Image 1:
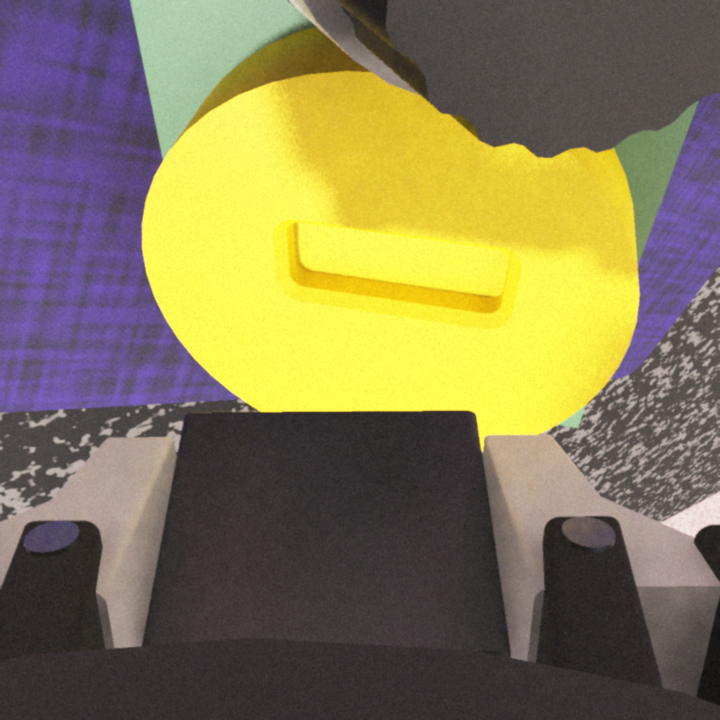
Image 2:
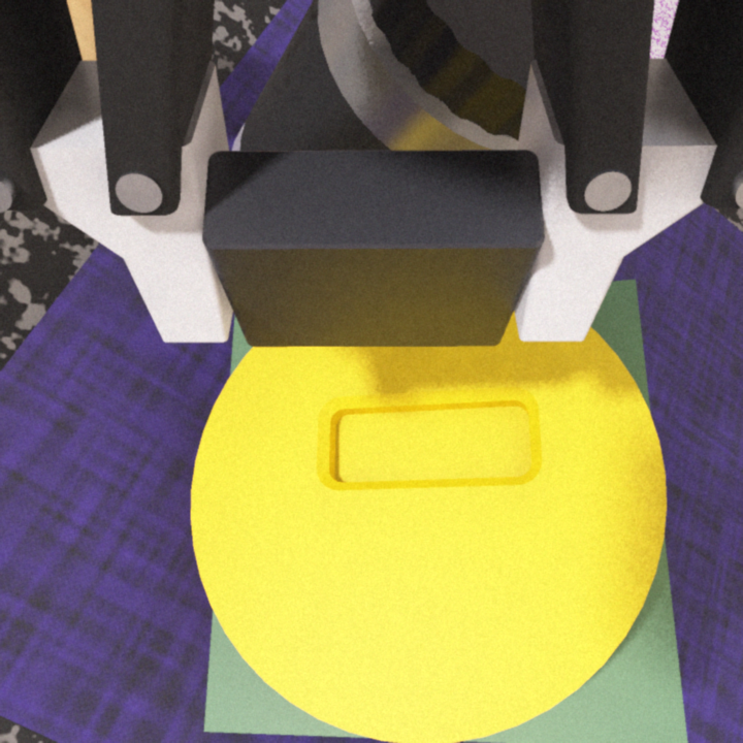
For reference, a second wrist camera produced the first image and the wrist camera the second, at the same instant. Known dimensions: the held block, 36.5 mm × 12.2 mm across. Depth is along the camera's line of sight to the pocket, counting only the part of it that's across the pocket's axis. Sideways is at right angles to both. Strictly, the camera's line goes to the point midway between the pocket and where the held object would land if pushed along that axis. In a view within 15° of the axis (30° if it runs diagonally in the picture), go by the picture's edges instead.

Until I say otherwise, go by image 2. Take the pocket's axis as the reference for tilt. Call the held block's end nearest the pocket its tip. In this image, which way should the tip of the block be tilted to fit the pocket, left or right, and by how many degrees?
Right, 10 degrees

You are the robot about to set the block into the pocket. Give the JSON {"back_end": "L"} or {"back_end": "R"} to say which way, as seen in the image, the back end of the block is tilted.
{"back_end": "R"}

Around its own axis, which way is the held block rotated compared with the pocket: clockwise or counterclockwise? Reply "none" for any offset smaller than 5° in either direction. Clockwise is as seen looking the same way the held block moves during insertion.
none

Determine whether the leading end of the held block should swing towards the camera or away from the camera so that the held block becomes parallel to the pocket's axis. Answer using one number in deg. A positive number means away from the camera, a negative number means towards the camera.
-6

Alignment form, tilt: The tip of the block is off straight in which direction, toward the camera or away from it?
The tip is off straight by 6° away from the camera.

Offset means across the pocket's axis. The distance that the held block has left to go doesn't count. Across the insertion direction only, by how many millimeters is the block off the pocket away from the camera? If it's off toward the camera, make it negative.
+8 mm

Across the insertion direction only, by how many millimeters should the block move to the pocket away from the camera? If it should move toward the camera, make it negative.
-8 mm
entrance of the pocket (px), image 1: (393, 276)
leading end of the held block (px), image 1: (331, 438)
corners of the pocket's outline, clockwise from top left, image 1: (282, 227), (511, 258), (498, 323), (287, 291)
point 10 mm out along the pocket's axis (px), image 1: (382, 314)
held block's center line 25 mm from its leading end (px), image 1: (328, 627)
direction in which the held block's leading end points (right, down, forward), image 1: [-0.01, -0.74, 0.67]
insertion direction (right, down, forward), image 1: [0.20, -0.72, 0.67]
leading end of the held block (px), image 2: (373, 308)
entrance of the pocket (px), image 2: (425, 438)
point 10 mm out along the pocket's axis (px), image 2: (417, 425)
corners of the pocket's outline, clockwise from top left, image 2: (328, 406), (527, 396), (531, 473), (325, 480)
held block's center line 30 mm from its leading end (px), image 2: (373, 198)
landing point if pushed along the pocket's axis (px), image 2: (419, 395)
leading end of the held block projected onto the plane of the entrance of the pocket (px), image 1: (389, 235)
